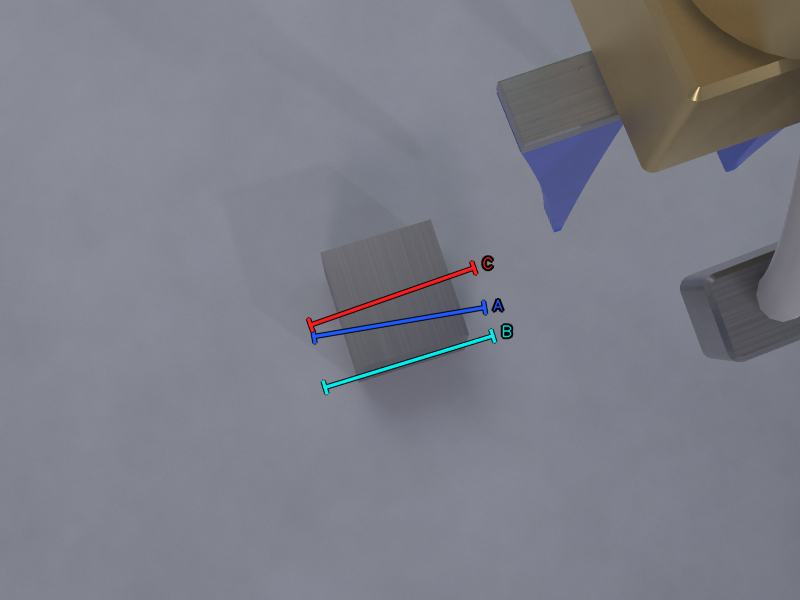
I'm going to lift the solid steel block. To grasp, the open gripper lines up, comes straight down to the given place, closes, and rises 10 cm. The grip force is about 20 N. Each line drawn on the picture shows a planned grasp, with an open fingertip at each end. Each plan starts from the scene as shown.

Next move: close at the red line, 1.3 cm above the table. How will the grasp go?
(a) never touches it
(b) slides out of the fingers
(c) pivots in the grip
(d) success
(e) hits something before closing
d

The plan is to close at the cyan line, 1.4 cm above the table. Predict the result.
It's held firmly, and lifts cleanly.
